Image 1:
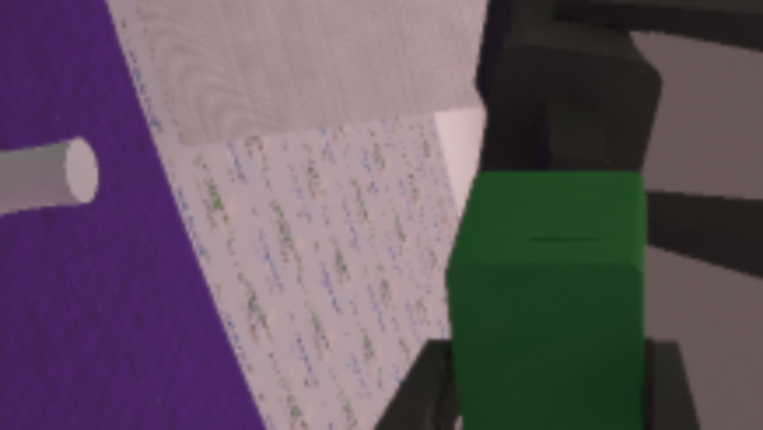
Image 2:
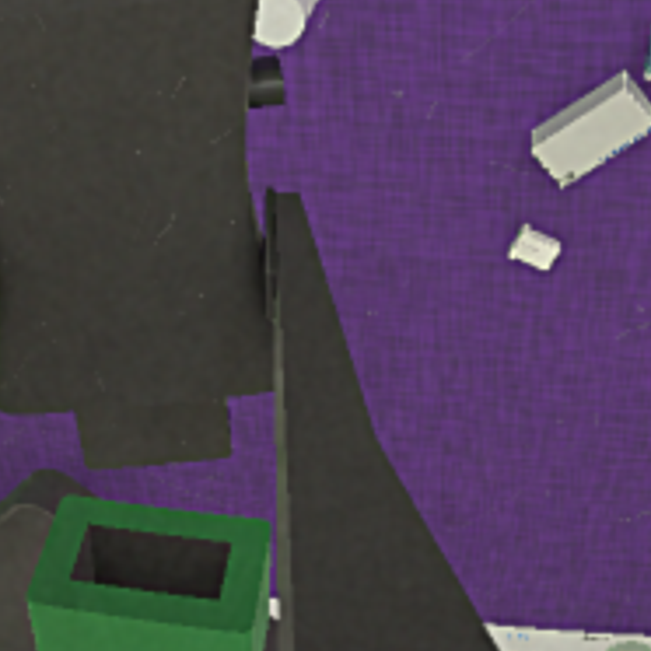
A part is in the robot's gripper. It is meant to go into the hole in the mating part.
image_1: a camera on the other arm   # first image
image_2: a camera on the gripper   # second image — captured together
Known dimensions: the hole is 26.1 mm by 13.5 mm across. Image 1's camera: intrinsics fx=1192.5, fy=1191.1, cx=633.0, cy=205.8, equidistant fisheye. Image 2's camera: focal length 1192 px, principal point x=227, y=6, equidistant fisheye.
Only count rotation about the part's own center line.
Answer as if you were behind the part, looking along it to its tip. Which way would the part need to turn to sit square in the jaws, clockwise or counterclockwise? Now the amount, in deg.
Clockwise, 3°

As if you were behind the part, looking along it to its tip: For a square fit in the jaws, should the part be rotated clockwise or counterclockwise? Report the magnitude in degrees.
Clockwise, 3°

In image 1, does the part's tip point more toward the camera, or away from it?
Toward

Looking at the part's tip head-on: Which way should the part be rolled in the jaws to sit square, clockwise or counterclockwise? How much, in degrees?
Counterclockwise, 3°

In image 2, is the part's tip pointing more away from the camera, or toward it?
Away
